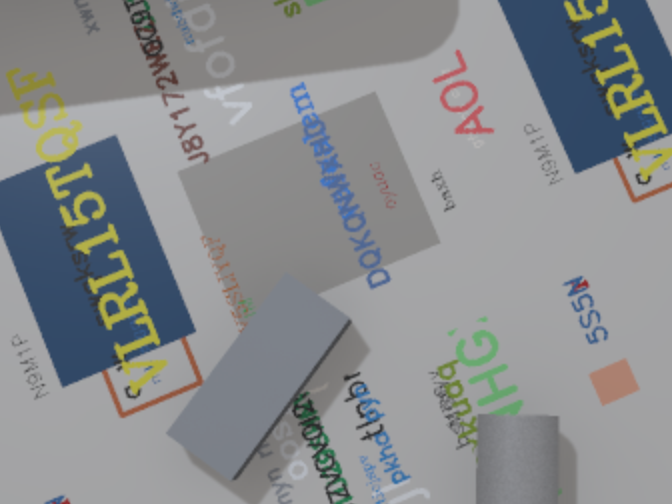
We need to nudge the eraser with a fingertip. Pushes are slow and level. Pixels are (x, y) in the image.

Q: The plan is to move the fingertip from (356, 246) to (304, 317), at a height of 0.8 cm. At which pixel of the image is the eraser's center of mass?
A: (261, 376)

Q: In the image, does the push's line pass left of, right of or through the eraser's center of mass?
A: Through it

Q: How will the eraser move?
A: It slides along with almost no turn.
